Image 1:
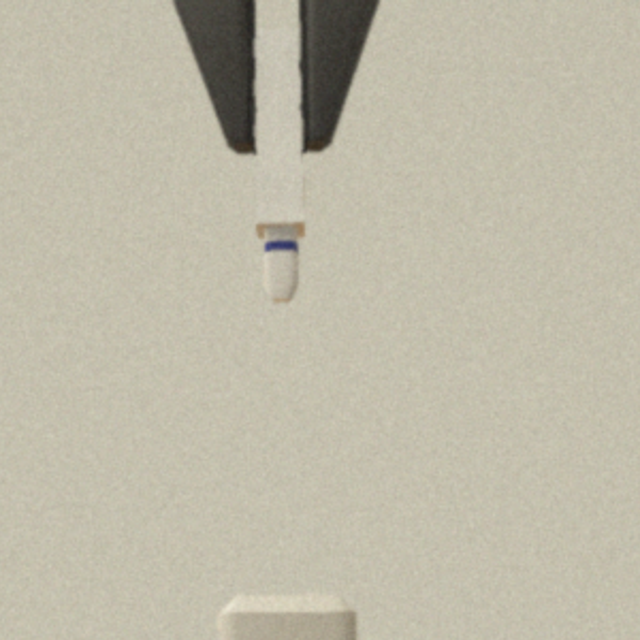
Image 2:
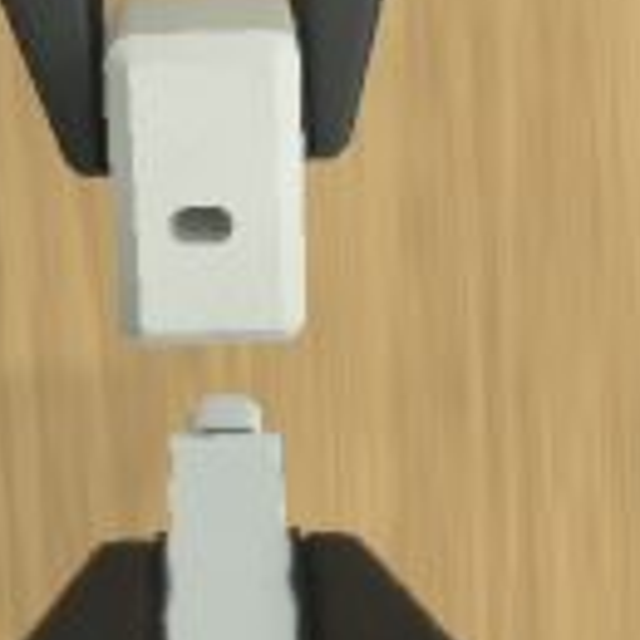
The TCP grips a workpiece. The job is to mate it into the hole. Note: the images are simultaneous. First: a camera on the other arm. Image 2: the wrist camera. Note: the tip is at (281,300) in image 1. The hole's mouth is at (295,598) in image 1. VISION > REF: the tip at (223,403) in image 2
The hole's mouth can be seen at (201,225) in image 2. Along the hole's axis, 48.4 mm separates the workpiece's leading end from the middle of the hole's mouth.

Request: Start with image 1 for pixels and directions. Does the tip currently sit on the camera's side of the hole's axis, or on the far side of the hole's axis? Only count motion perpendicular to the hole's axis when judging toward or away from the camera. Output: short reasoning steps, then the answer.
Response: Image 1: tip at (281,300), hole at (295,598)
Image 2: tip at (223,403), hole at (201,225)
Let g be the gap along the axis, d the offset away from image 1's camera, and s the offset to the right in image 1
s ≈ -1.6 mm
In image 1 it looks 48.4 mm out along the axis: 1.0 g - 0.03 d = 48.4
In image 2 it looks 14.1 mm out along the axis: 0.33 g + 0.94 d + 0.05 s = 14.1
Solving: g = 48.3 mm, d = -1.9 mm
So: camera's side

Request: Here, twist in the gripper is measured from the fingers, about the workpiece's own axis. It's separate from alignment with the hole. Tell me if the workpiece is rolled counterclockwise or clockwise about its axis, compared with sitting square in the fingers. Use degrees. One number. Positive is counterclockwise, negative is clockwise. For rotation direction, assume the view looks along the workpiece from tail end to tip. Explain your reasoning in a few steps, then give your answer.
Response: Across its tip, its midline runs from (272,300) to (291,300)
Square in the fingers, that would run from (272,300) to (291,300)
So it's rolled about 0°
So: 0
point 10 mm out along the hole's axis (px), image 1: (295,535)
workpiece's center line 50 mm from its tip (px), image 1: (277,49)
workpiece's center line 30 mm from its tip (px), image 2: (230,587)
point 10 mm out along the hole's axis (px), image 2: (201,260)
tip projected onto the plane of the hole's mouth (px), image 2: (216,204)
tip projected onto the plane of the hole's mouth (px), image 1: (285,597)
